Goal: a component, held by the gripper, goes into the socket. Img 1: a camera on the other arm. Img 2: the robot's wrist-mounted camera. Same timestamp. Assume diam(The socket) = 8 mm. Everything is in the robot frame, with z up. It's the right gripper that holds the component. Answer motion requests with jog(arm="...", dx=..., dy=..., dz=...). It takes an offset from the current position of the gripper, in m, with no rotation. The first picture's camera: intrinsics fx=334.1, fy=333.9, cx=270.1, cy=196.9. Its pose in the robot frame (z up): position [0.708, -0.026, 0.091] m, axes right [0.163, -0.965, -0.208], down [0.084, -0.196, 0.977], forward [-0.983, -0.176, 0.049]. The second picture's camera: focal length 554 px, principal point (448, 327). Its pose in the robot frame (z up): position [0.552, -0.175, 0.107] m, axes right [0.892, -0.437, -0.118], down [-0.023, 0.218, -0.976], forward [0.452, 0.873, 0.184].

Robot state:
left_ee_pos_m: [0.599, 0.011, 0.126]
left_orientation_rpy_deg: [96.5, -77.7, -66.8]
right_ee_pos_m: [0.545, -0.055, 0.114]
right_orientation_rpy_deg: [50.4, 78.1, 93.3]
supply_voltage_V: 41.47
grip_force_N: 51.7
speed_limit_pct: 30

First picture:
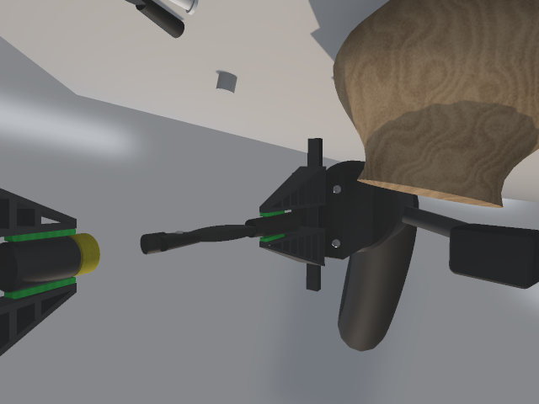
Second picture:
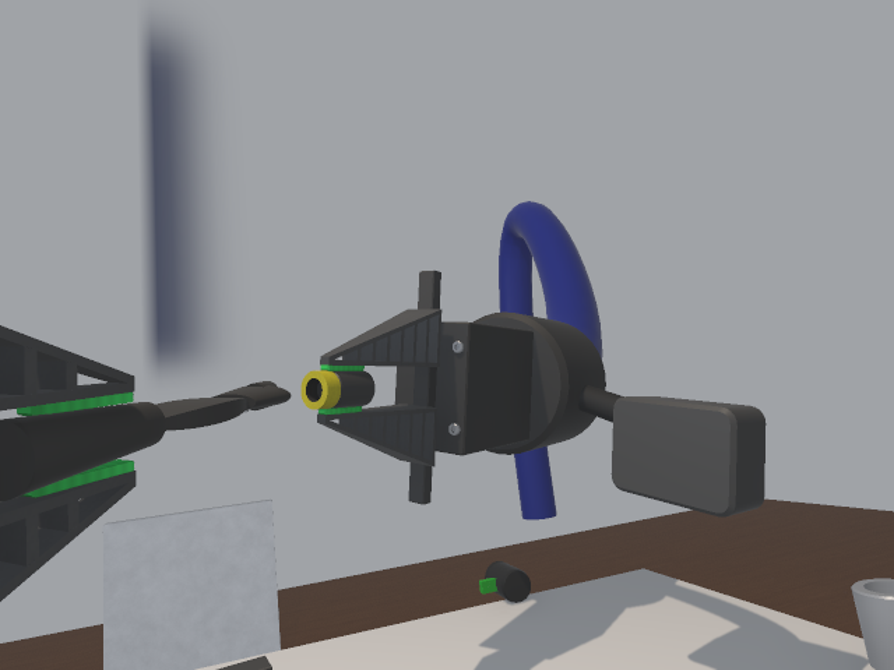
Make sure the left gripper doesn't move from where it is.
jog(arm="left", dx=0.000, dy=0.000, dz=0.000)
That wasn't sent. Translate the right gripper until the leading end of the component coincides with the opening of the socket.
jog(arm="right", dx=0.017, dy=0.015, dz=0.002)
